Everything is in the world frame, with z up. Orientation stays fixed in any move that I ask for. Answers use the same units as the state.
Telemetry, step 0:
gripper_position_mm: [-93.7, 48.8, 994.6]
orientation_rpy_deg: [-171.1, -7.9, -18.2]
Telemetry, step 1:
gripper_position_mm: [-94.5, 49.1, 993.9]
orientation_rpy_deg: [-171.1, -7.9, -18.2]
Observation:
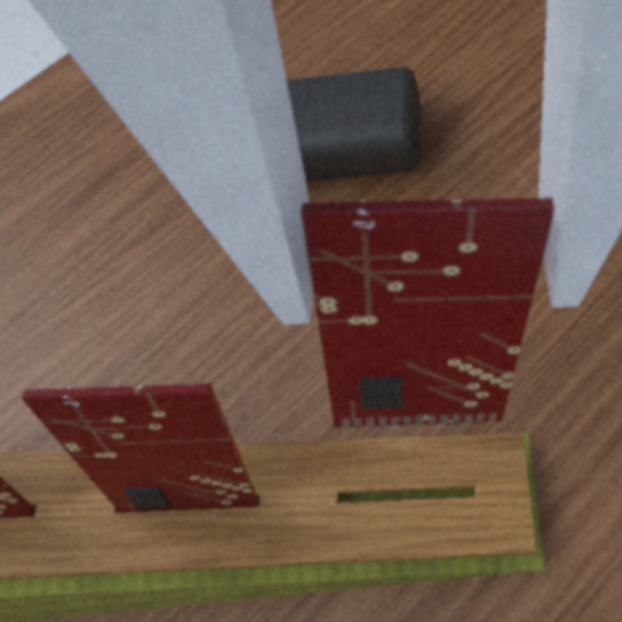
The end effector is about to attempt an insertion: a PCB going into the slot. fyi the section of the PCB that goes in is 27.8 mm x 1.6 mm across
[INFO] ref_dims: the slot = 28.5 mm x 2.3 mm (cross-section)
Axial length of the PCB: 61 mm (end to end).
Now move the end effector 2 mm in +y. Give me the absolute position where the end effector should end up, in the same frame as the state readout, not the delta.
[-94.5, 51.1, 993.9]

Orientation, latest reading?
[-171.1, -7.9, -18.2]

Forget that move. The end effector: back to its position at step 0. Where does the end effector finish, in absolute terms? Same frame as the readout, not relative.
[-93.7, 48.8, 994.6]
